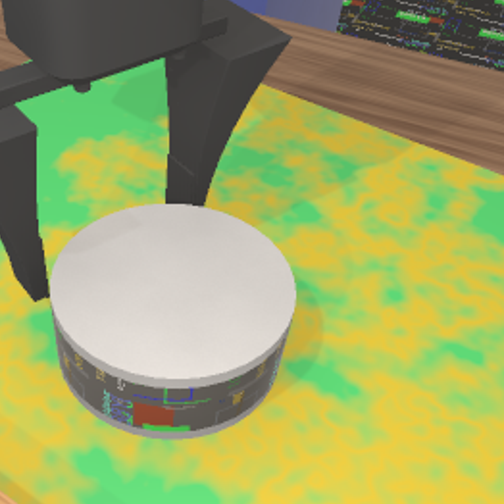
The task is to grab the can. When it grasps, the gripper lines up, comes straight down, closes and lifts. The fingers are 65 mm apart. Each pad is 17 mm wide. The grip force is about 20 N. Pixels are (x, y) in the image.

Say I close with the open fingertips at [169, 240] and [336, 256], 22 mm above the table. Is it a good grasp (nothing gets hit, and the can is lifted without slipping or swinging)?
No
